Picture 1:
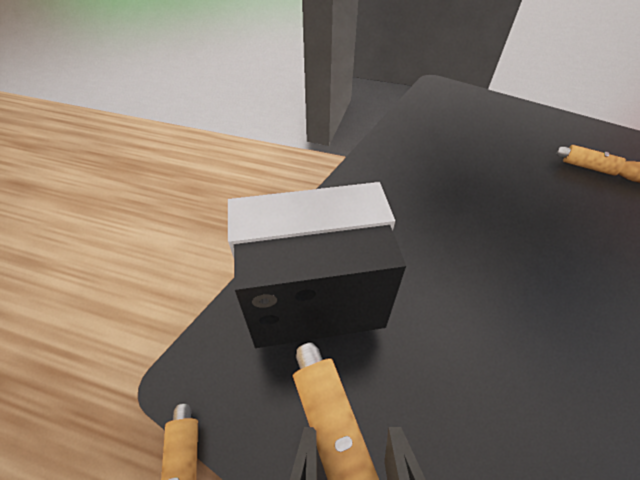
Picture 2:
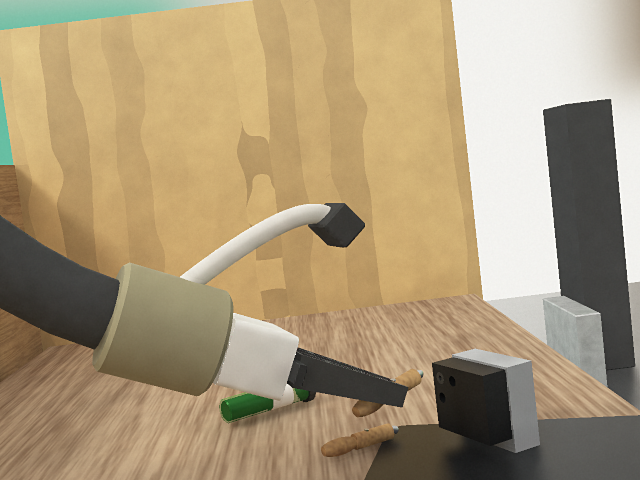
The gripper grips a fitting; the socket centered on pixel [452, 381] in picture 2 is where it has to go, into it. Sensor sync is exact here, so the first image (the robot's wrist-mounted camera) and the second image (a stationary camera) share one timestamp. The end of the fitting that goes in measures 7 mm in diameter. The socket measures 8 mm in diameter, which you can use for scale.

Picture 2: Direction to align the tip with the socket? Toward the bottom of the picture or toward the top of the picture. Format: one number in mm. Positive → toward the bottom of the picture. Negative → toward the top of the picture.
11.8
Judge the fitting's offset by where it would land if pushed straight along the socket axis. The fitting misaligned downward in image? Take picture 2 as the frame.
No
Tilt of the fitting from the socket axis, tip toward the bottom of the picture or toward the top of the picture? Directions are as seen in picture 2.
up
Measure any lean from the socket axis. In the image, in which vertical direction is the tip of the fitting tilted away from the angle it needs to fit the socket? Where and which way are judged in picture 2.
Up
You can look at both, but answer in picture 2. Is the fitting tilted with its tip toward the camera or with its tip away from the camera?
It's tilted 9° with its tip away from the camera.
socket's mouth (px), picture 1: [305, 295]
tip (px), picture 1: [304, 346]
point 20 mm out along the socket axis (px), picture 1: [313, 346]
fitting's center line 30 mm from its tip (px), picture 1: [343, 453]
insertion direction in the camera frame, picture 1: [-0.16, -0.76, 0.62]
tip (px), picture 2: [421, 373]
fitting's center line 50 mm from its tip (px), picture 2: [373, 401]
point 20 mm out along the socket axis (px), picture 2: [430, 387]
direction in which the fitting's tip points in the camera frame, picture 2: [0.73, -0.30, 0.61]
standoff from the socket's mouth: 24.4 mm
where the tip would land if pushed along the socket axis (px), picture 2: [448, 365]
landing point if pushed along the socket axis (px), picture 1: [295, 279]
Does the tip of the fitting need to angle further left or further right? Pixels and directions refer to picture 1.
Further right
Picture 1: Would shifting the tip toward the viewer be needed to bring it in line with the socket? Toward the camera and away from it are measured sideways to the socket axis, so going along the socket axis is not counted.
no
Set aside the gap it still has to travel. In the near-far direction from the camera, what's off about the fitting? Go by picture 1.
It's too near the camera.
